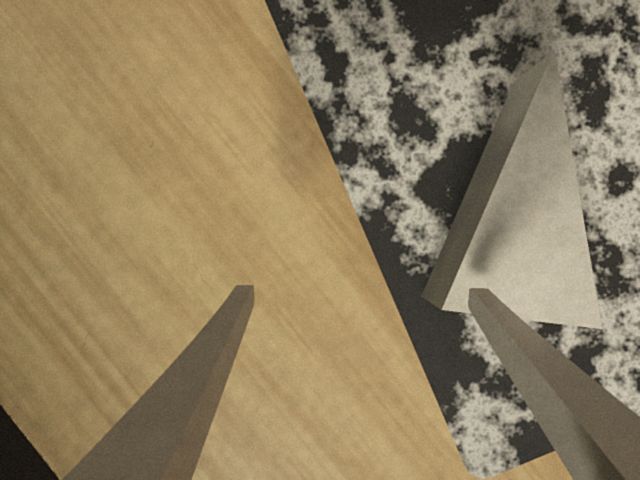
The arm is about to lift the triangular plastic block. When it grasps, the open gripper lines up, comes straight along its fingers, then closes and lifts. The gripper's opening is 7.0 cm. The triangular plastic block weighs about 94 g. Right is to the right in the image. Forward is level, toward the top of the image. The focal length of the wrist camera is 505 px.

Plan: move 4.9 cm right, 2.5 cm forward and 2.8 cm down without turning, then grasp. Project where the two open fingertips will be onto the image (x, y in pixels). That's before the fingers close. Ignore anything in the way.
(393, 220) and (579, 222)

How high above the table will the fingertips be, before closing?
2.3 cm

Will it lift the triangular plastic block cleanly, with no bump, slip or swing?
Yes.
